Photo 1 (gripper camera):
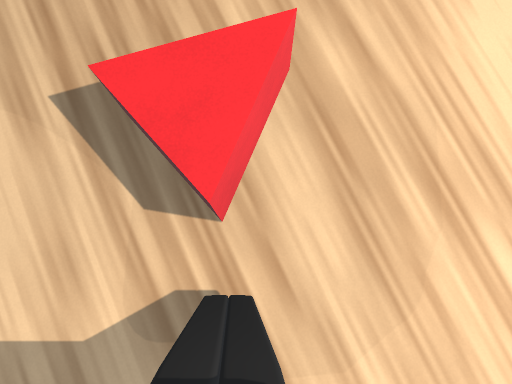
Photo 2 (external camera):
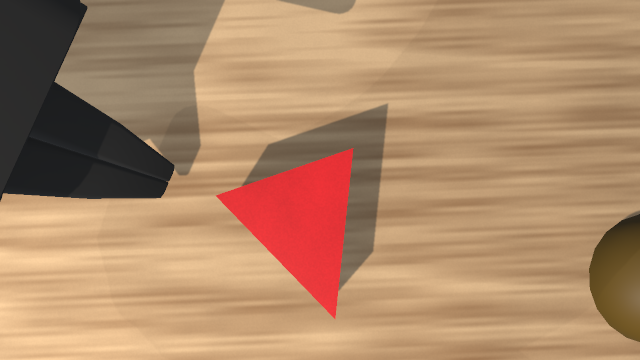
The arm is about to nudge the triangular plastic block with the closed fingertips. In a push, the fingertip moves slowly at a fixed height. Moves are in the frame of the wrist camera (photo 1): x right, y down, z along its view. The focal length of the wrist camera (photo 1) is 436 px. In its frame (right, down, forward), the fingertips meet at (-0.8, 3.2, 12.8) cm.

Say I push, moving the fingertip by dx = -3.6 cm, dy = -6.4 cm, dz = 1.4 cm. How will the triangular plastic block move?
It slides, and turns clockwise by about 10° (seen from above).

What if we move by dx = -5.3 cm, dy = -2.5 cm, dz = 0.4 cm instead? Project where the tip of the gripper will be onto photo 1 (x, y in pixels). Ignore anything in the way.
(56, 213)

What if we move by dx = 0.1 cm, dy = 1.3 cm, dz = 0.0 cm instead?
(232, 343)
